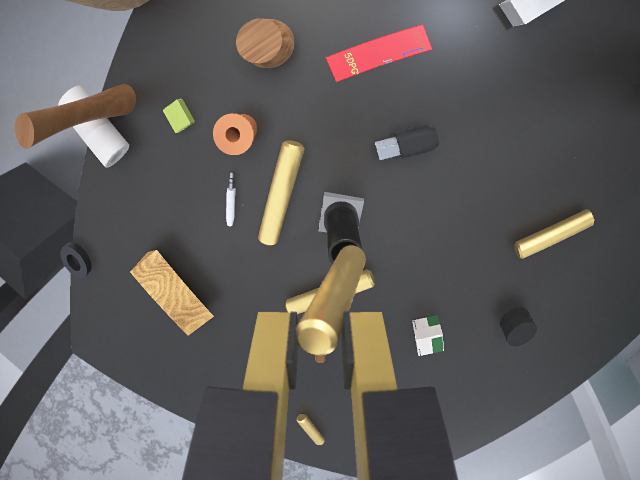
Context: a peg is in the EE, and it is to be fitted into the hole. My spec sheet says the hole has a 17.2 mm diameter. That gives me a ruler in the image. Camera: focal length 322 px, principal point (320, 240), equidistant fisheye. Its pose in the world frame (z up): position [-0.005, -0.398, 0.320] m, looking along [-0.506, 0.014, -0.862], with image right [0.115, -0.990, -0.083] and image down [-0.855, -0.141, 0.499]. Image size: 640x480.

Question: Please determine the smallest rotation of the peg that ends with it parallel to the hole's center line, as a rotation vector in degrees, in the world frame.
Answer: [16, -10, -1]
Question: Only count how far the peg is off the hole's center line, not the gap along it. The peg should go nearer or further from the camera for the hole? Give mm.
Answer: Further, 3 mm.
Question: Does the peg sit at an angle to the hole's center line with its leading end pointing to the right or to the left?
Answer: right
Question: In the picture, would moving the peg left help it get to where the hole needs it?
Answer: Yes
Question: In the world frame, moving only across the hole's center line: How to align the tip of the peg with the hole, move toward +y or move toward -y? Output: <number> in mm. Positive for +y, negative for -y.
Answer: 3
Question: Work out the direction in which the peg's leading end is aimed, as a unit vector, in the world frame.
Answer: [-0.17, -0.19, -0.97]
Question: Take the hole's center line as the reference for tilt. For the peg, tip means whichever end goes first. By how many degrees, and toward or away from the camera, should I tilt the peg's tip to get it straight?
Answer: 14 degrees, toward the camera.
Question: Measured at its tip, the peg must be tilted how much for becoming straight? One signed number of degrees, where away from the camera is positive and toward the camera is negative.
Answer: -14°
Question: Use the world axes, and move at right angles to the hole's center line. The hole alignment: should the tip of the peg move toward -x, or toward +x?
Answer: -x
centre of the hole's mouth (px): (345, 254)
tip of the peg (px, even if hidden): (352, 257)
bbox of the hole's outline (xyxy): [331, 242, 359, 265]
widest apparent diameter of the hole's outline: 28 px
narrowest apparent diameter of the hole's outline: 23 px
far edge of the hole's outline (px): (347, 265)
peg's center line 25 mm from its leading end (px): (344, 275)
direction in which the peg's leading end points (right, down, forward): [0.25, -0.31, 0.92]
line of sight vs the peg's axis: 23 degrees
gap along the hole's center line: 9 mm
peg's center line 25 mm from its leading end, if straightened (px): (356, 284)
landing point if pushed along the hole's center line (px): (351, 248)
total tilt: 19 degrees
